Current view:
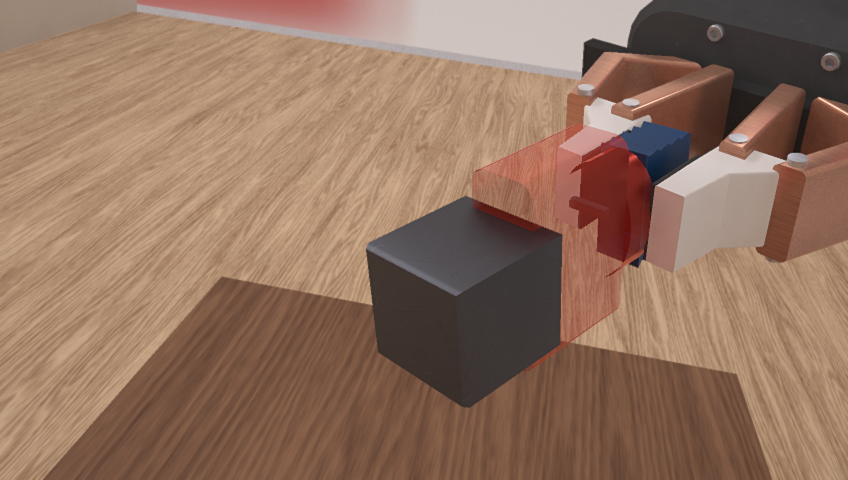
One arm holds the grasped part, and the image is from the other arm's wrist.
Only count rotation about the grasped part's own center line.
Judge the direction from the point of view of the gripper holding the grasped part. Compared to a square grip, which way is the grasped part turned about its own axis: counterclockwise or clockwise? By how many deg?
Clockwise, 4 deg

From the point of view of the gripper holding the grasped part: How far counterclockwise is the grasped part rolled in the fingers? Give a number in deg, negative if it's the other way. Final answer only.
-4

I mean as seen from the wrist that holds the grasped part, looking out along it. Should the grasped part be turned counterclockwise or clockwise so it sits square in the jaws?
Counterclockwise

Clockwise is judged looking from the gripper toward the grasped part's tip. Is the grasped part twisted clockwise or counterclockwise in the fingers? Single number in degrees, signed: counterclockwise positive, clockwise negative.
-4
